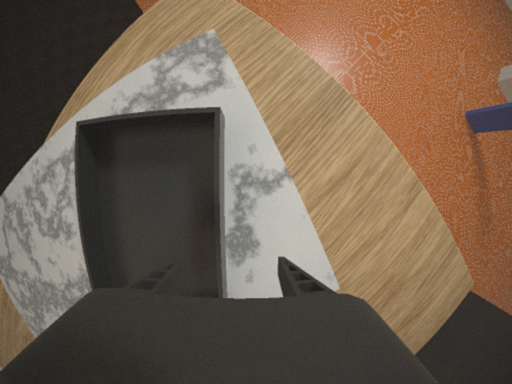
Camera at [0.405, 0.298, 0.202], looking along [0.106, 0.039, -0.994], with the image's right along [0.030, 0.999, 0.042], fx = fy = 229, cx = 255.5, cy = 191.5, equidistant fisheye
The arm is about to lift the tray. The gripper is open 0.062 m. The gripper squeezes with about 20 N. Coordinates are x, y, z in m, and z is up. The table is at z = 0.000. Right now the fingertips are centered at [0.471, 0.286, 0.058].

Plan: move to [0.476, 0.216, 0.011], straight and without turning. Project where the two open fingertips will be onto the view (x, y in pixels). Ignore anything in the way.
[131, 247] and [192, 251]

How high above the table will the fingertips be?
0.011 m

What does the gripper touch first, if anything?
The tray
